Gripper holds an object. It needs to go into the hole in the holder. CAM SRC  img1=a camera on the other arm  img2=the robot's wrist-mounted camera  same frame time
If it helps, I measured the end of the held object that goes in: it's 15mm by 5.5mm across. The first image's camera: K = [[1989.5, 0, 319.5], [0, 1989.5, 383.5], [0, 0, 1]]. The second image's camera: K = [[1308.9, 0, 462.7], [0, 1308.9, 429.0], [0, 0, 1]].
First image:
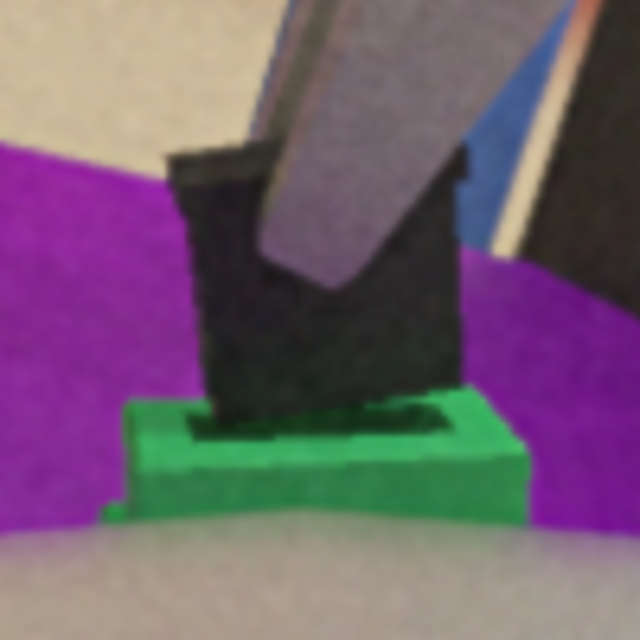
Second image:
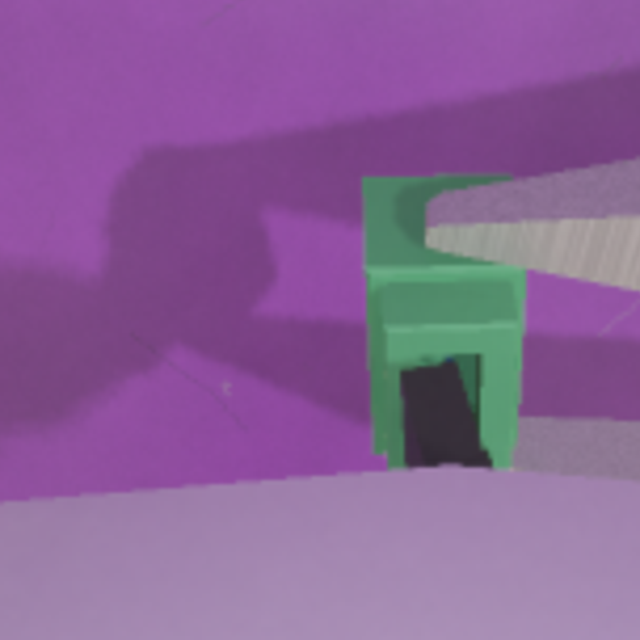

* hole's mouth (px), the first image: (318, 422)
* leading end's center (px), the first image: (332, 391)
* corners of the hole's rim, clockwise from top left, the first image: (183, 413), (436, 403), (458, 432), (192, 443)
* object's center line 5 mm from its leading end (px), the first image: (327, 314)
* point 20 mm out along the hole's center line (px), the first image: (321, 82)
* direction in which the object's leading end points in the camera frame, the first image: [0.07, 0.90, 0.43]
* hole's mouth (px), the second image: (450, 414)
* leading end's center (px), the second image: (429, 415)
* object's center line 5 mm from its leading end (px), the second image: (440, 453)
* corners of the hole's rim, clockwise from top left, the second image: (419, 355), (482, 353), (478, 467), (420, 469)
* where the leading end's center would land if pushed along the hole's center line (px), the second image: (428, 406)
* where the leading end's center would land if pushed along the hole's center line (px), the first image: (332, 411)
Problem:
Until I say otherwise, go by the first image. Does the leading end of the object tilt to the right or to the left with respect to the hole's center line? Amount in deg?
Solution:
right, 4 degrees
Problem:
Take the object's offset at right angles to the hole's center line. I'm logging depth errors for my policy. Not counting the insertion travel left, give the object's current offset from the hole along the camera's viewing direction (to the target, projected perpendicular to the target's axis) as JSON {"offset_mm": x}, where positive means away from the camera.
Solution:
{"offset_mm": 2.3}
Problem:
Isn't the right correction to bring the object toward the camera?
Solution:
Yes
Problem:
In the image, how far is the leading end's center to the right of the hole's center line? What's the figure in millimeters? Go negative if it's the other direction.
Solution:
0.8
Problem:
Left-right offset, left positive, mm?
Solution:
-0.8 mm
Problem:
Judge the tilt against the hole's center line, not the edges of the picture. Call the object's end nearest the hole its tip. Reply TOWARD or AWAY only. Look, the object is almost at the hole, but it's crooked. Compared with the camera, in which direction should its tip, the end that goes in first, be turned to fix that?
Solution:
TOWARD
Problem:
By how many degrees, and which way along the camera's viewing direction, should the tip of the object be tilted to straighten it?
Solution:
10° toward the camera
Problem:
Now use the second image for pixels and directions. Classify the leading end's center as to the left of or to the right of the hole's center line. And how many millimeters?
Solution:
left, 2.0 mm
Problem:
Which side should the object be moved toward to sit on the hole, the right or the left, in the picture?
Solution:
right
